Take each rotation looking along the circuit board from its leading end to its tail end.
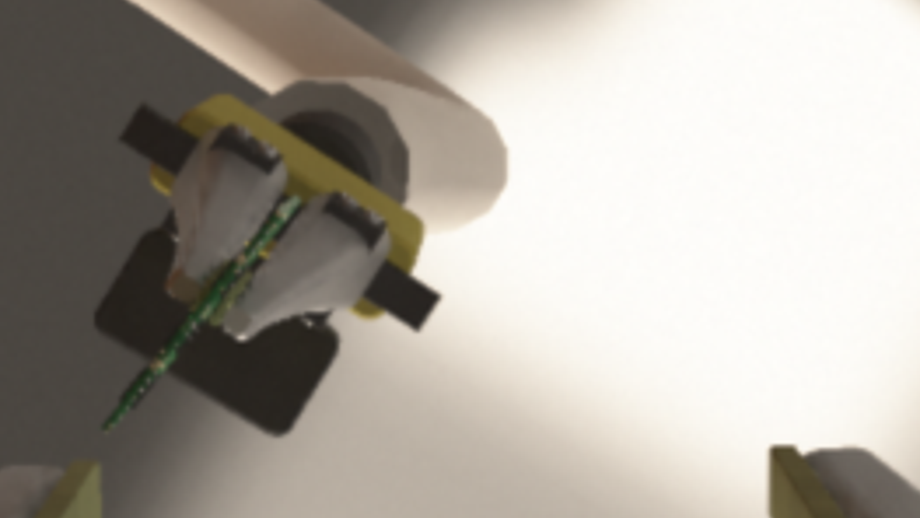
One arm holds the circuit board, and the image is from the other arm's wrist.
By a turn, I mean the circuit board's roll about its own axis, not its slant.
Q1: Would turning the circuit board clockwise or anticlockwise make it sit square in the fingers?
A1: anticlockwise
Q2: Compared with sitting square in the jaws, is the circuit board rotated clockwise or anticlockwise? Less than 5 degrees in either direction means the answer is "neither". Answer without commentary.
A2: clockwise
